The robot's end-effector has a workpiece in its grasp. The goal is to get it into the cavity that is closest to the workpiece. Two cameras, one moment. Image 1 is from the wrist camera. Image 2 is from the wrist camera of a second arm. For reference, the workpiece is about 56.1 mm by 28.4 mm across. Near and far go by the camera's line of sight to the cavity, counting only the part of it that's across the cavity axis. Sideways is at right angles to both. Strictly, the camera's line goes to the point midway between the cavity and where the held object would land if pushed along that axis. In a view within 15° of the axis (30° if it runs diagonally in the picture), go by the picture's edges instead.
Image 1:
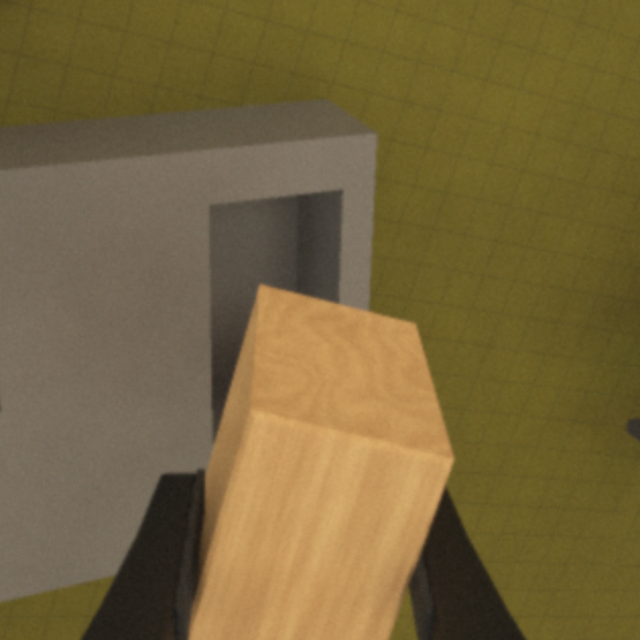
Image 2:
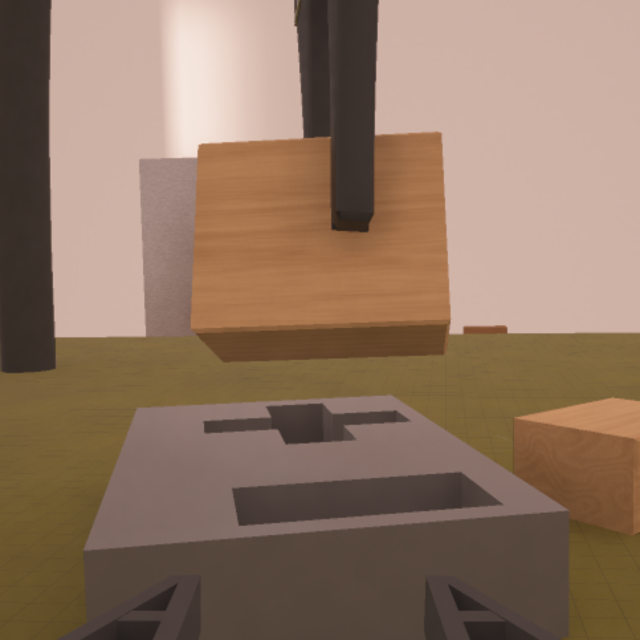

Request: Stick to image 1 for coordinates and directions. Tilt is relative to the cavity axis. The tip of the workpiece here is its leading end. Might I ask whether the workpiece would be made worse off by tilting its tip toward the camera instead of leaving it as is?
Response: No
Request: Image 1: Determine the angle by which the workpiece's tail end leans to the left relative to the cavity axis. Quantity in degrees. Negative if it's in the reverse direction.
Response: 15
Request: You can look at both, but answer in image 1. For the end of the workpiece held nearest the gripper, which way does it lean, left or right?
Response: left
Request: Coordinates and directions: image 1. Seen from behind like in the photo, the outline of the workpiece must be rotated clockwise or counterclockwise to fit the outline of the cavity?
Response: counterclockwise
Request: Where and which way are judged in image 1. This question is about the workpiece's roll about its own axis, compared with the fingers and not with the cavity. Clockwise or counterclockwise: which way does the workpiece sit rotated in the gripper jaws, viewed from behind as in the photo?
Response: Clockwise
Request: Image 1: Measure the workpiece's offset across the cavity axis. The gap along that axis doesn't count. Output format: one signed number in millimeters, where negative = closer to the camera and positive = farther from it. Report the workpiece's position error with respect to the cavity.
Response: 1.2
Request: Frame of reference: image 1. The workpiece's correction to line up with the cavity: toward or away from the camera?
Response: Toward
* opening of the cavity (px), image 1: [276, 320]
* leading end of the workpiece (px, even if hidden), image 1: [295, 437]
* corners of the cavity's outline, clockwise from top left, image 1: [208, 205], [343, 189], [334, 420], [212, 444]
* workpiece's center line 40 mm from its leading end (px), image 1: [297, 581]
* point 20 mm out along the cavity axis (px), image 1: [309, 365]
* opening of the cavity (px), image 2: [361, 496]
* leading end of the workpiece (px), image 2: [326, 344]
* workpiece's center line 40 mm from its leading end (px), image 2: [325, 185]
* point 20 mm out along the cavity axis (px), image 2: [360, 408]
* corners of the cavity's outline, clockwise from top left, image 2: [231, 488], [460, 471], [504, 504], [238, 526]
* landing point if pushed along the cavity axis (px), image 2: [329, 488]
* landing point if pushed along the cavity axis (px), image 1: [240, 350]
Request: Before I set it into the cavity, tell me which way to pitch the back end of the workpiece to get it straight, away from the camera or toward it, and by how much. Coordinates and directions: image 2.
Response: Toward the camera by 21°
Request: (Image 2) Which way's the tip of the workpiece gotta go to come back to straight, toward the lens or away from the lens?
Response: Away
